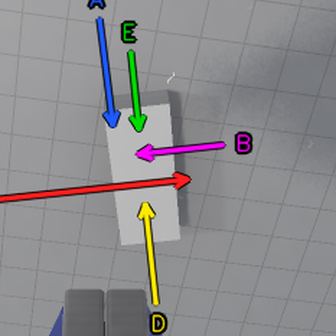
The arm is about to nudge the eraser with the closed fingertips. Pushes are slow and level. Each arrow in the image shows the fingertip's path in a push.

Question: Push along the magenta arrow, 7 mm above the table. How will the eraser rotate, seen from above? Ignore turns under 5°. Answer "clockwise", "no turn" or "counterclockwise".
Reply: counterclockwise
